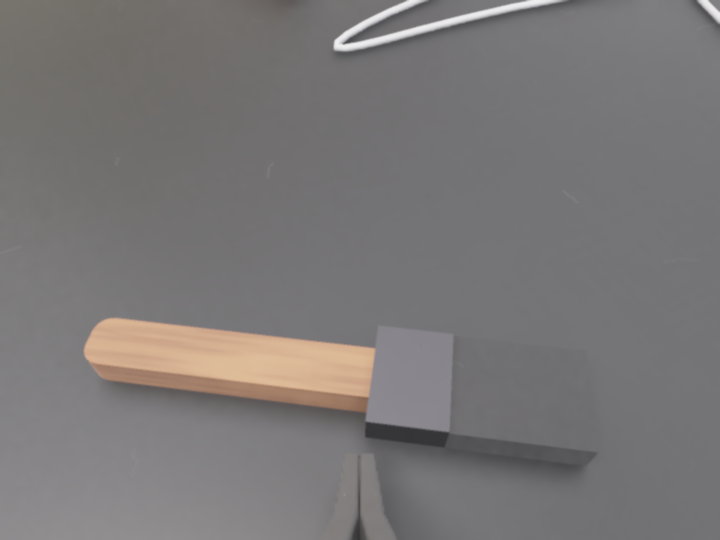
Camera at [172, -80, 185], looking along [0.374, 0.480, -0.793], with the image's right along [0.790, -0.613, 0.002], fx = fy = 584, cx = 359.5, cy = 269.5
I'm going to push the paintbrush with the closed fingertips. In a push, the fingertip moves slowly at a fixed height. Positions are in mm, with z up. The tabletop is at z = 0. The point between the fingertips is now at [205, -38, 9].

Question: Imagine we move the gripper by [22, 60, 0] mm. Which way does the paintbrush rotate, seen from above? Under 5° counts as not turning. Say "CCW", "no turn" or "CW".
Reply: CW

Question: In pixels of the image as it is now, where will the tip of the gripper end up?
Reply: [305, 316]

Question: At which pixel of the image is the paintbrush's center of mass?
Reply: [367, 379]

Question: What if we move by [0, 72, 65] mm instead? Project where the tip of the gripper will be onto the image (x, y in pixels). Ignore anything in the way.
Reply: [193, 194]
